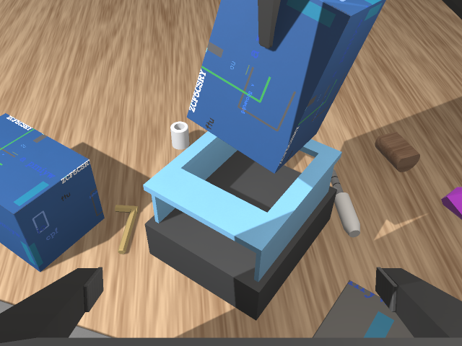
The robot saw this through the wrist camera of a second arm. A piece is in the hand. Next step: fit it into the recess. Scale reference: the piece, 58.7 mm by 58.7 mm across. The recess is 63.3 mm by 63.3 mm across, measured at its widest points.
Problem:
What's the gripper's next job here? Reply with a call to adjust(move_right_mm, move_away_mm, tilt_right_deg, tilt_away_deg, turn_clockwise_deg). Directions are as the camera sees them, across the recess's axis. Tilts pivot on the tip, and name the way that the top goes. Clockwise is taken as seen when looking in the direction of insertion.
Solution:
adjust(-1.0, 3.0, -16, -5, 2)

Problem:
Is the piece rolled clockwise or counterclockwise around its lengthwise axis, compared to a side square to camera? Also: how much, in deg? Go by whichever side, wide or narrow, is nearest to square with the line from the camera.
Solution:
18° clockwise
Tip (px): (254, 126)
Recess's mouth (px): (251, 160)
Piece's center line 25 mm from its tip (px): (269, 90)
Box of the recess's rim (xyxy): [180, 118, 318, 212]
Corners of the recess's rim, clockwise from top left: (180, 168), (238, 118), (318, 153), (267, 212)
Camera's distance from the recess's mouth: 29.6 cm
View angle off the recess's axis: 48°
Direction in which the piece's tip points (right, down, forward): [-0.30, 0.73, 0.61]
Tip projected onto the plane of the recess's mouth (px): (252, 163)
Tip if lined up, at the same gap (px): (253, 123)
